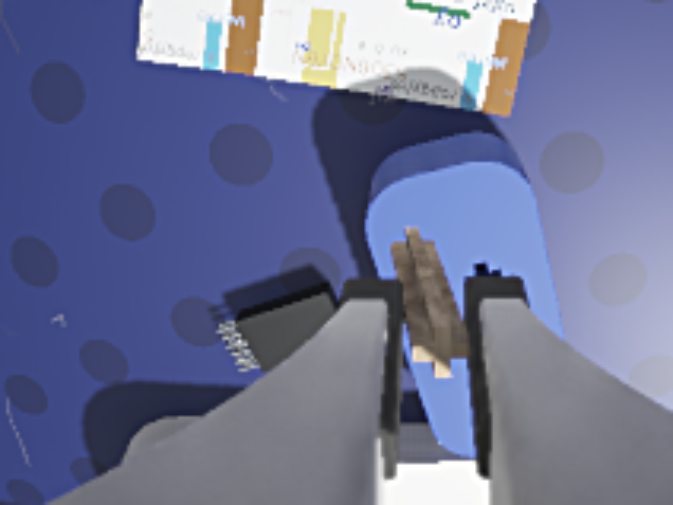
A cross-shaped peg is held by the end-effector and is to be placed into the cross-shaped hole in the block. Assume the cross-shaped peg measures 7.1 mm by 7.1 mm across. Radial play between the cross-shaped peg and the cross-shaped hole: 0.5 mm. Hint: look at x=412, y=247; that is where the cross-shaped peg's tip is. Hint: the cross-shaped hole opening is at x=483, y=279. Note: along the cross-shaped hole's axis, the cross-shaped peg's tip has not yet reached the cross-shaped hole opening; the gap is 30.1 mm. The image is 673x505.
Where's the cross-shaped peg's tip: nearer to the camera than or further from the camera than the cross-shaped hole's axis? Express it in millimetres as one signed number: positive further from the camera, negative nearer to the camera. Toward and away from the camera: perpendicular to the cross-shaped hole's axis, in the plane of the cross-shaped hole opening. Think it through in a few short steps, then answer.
Tip at x=412, y=247, cross-shaped hole at x=483, y=279
Gap along the axis ≈ 30.1 mm
Pushed straight in, it lands at x=413, y=181
Its miss has a component of 103.7 px nearer to the camera
Scale that way ≈ 4.35 px/mm
Offset = 103.7 / 4.35 = 23.8 mm
So: -23.8
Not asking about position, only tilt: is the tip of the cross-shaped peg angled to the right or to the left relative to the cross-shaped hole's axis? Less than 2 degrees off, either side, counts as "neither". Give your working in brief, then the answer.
Tip at x=412, y=247
30 mm back along its center line: x=436, y=332
If it were straight, that would be at x=410, y=349
The difference has a component of 28.4 px to the right
At about 7.89 px/mm, that's 28.4 / 7.89 = 3.6 mm
Its rear end leans asin(3.6 / 30) = 7° that way, so its tip points to the left
So: Left
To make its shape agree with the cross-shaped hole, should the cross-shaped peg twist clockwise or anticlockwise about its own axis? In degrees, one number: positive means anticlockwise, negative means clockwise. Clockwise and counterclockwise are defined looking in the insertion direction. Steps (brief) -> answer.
Across its tip, its midline runs from x=390, y=248 to x=433, y=245
Matched to the cross-shaped hole, that would run from x=391, y=253 to x=432, y=240
So it's rolled about 14° clockwise
So: 14
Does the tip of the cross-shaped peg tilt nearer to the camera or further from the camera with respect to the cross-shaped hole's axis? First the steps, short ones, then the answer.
Tip at x=412, y=247
30 mm back along its center line: x=436, y=332
If it were straight, that would be at x=410, y=349
The difference has a component of 14.1 px nearer to the camera
At about 6.57 px/mm, that's 14.1 / 6.57 = 2.1 mm
Its rear end leans asin(2.1 / 30) = 4° that way, so its tip points further from the camera
So: Further
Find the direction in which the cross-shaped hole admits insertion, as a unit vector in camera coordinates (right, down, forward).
[-0.03, -0.38, 0.92]
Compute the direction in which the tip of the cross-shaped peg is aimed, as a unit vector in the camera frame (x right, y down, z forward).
[-0.14, -0.30, 0.94]
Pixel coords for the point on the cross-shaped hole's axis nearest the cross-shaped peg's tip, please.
x=496, y=359
